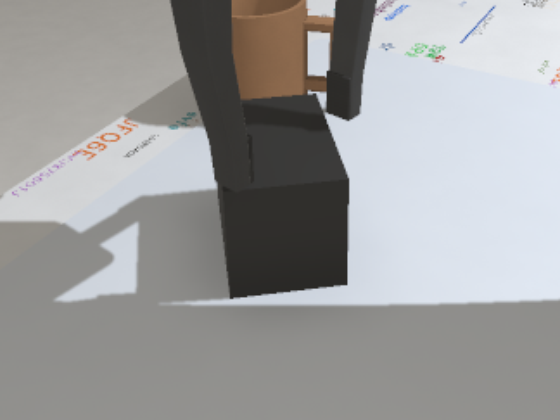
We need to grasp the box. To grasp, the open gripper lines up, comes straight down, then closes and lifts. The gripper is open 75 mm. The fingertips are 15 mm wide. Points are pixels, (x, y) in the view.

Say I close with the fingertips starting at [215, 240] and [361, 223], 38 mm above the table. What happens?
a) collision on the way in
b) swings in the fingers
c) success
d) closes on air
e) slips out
c
